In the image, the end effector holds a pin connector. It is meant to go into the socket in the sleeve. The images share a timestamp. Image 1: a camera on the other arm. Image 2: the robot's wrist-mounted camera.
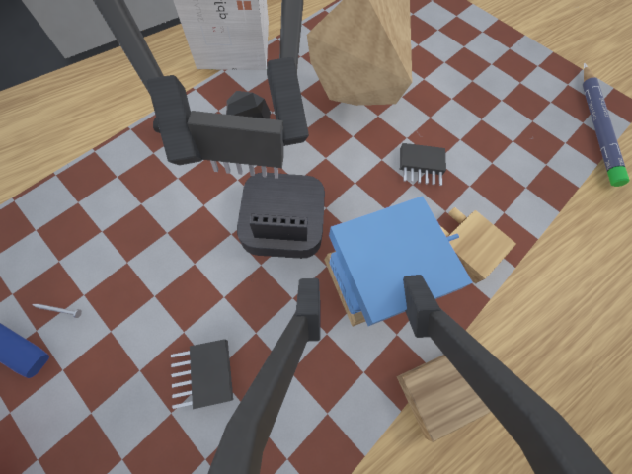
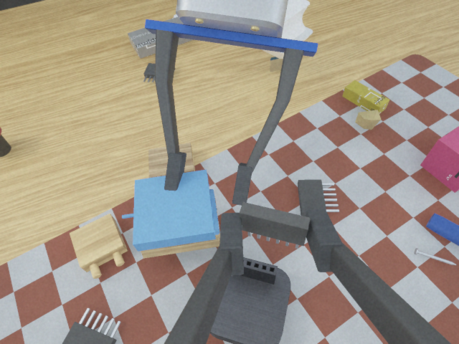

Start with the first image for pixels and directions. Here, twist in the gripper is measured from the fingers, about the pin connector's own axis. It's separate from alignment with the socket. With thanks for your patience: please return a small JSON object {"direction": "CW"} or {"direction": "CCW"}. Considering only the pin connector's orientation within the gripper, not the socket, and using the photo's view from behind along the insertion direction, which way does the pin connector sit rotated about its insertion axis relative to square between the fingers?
{"direction": "CW"}
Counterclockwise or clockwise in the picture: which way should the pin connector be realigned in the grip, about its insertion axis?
counterclockwise
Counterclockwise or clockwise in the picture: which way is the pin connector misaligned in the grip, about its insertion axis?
clockwise
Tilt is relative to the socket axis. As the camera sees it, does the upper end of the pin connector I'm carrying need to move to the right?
No
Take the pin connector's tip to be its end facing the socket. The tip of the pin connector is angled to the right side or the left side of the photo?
It is angled to the left side.
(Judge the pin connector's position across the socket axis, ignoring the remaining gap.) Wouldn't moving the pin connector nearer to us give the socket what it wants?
Yes
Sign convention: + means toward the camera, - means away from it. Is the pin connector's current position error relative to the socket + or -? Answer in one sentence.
The error is -.
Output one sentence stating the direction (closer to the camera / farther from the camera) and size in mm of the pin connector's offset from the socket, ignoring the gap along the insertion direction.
The pin connector is 3 mm farther from the camera.
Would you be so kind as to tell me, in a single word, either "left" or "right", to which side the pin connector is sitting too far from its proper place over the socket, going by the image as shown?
left
